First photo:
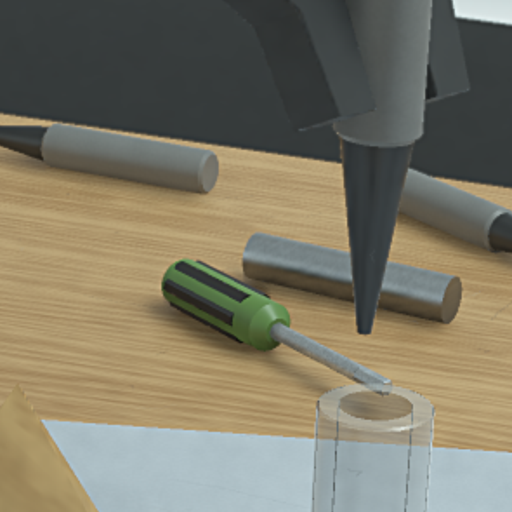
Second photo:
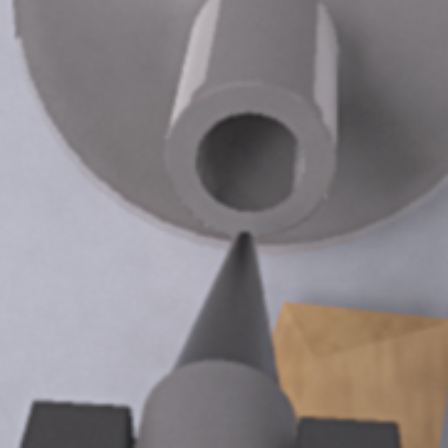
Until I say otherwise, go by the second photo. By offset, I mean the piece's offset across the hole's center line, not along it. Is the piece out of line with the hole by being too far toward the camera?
No

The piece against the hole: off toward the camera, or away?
away

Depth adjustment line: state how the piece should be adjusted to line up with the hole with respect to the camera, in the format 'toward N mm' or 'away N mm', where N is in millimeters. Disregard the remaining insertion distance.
toward 3.3 mm
